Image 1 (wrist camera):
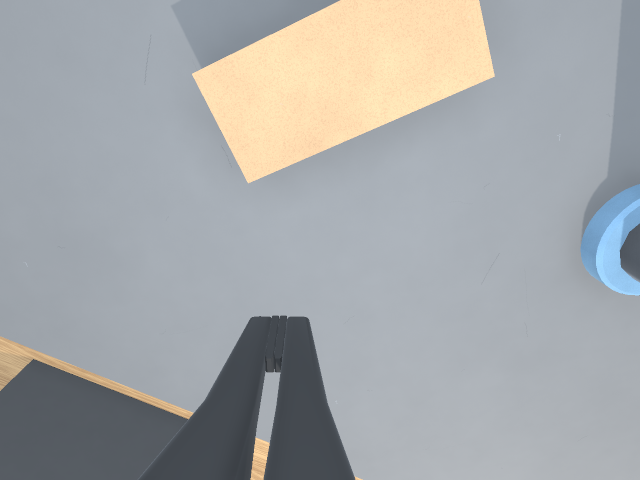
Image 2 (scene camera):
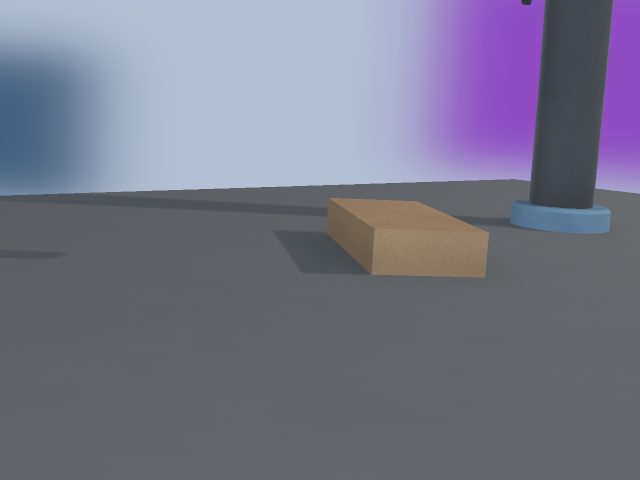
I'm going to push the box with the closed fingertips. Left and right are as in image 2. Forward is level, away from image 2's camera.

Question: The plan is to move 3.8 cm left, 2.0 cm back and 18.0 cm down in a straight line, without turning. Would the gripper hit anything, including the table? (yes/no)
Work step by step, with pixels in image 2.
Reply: Path of the gripper's tip: (526, 3) to (446, 292)
Height above the table: 16.8 cm to -1.3 cm
After 14.5 cm, a finger hits the box at (459, 228).
Answer: yes
